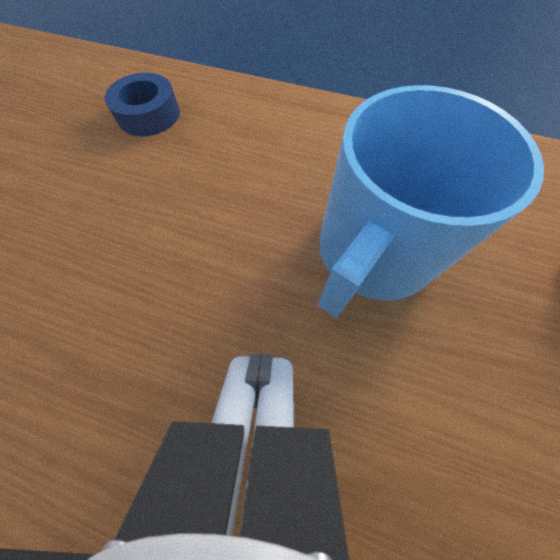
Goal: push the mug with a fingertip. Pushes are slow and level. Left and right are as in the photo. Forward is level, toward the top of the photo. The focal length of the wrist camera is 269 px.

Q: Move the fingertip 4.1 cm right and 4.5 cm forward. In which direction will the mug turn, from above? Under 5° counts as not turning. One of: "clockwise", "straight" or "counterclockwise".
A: straight

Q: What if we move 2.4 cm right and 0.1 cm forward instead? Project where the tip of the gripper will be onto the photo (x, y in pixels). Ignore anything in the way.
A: (312, 363)

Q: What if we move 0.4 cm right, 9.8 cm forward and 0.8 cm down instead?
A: (273, 207)

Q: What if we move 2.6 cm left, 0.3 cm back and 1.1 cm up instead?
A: (198, 372)

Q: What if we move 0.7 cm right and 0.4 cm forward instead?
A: (276, 358)
